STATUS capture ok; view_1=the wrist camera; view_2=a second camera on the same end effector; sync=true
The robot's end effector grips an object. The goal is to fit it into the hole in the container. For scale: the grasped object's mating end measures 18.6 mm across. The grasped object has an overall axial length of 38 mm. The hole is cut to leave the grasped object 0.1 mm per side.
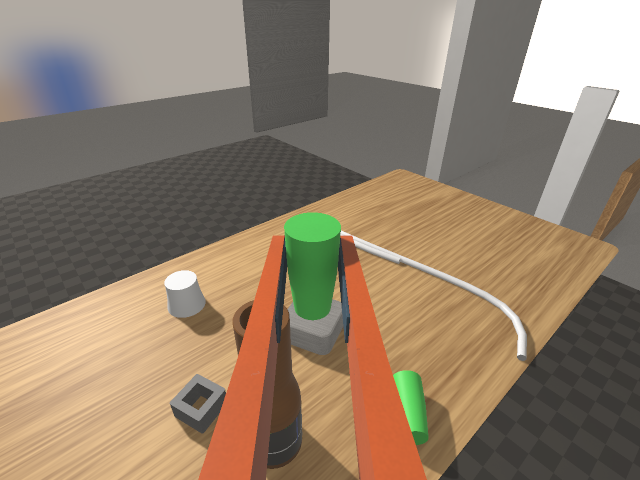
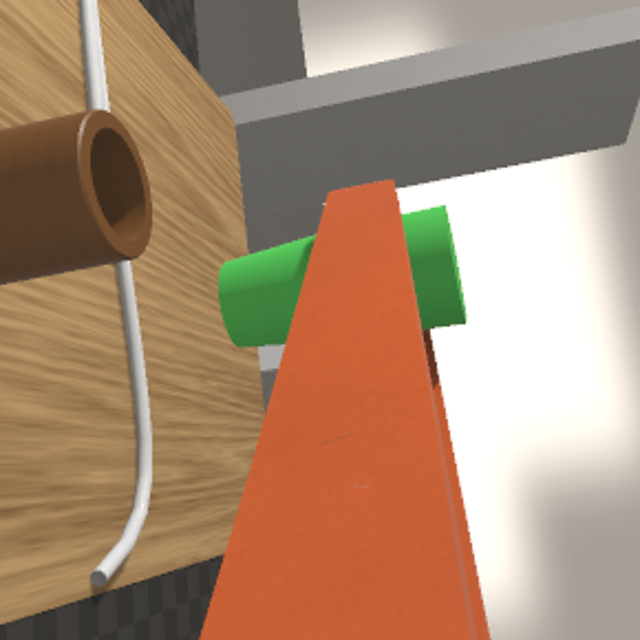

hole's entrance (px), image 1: (261, 317)
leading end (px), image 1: (312, 306)
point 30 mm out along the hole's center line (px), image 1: (255, 262)
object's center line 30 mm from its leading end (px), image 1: (312, 245)
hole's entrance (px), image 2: (119, 184)
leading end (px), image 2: (234, 304)
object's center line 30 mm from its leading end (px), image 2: (408, 272)
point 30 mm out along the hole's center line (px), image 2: (296, 147)
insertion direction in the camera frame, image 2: [-0.98, 0.18, 0.12]
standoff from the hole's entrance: 13 mm
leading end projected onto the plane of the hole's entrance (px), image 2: (160, 318)
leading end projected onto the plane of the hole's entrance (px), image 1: (312, 329)
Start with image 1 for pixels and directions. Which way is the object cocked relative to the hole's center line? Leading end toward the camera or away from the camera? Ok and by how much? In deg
0°
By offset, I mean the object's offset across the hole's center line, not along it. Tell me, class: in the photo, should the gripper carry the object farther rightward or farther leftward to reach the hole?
It should carry it farther leftward.
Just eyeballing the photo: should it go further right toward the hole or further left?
It should go further left.
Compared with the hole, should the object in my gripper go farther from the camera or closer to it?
It should go farther from the camera.
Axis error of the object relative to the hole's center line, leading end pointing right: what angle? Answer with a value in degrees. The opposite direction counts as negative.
0
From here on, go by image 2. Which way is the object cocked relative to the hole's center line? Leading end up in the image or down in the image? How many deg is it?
0°
